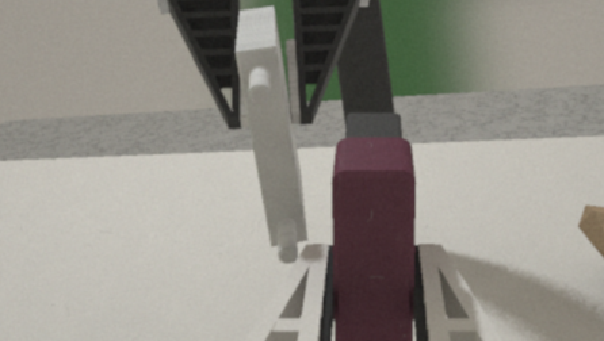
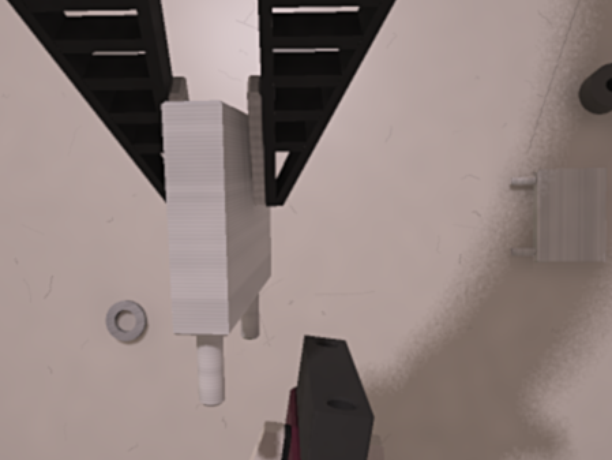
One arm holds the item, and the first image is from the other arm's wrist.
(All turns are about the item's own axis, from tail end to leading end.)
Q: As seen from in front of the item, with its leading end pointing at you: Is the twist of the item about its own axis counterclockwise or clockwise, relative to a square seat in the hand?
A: Counterclockwise
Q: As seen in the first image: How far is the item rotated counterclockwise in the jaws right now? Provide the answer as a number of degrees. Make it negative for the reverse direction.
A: 6
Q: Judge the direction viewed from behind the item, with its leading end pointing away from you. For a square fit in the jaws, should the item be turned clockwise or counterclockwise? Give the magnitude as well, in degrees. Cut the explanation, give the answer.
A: Counterclockwise, 6 degrees
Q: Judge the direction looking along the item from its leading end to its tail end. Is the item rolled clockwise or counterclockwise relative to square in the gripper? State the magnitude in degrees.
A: Counterclockwise, 6 degrees
